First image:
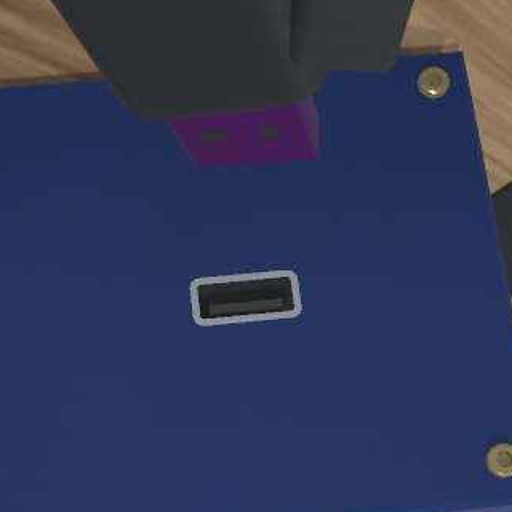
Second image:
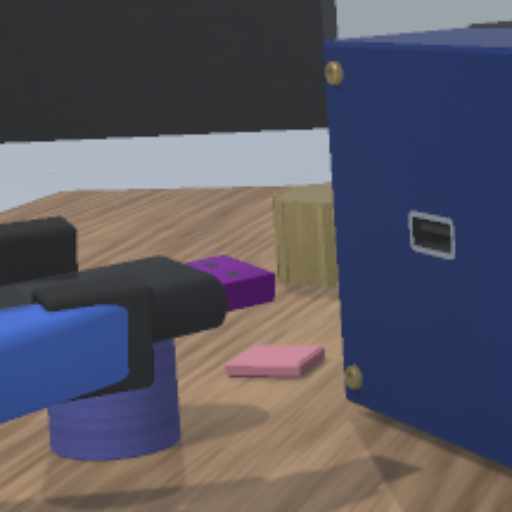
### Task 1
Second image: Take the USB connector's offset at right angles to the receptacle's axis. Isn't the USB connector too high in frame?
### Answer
No

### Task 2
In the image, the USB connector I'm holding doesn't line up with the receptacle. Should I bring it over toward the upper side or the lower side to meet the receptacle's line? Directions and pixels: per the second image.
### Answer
upper

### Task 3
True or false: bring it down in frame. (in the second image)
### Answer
False

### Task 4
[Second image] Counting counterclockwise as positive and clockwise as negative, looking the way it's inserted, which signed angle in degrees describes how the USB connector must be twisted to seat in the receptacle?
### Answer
9°

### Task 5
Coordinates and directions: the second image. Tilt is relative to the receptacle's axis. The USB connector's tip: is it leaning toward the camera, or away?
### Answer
away

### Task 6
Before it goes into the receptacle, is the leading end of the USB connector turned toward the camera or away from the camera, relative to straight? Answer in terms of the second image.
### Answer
away

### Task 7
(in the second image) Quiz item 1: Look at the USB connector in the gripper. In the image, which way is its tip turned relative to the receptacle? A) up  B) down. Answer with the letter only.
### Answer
A

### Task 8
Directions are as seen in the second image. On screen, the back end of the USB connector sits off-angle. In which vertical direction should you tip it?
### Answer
Up
